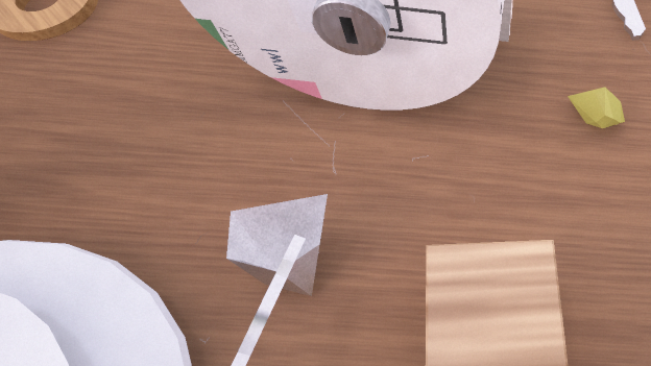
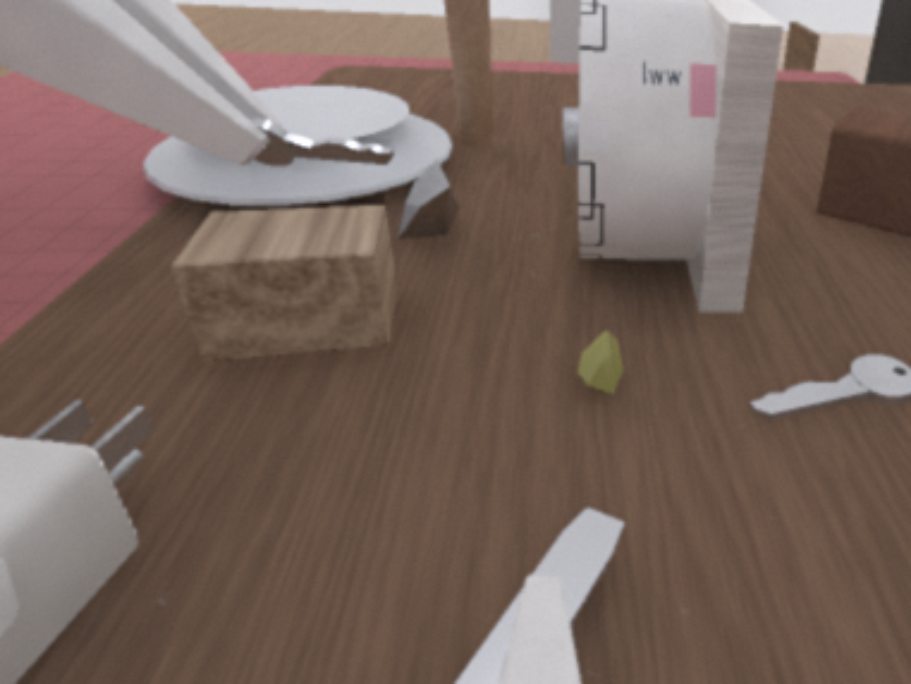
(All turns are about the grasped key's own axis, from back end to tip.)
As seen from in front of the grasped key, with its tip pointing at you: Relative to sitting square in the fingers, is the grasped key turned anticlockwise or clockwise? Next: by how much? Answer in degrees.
anticlockwise, 24 deg
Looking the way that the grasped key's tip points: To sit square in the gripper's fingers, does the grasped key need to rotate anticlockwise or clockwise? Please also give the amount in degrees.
anticlockwise, 24 deg
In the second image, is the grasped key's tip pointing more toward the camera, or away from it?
toward
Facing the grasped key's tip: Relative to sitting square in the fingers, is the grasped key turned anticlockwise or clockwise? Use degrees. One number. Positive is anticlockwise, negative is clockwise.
24
